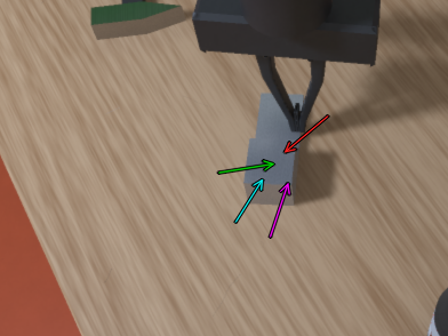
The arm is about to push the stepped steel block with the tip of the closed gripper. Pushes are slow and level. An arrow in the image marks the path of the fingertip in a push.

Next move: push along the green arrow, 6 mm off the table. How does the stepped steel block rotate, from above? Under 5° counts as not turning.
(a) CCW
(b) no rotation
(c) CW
b
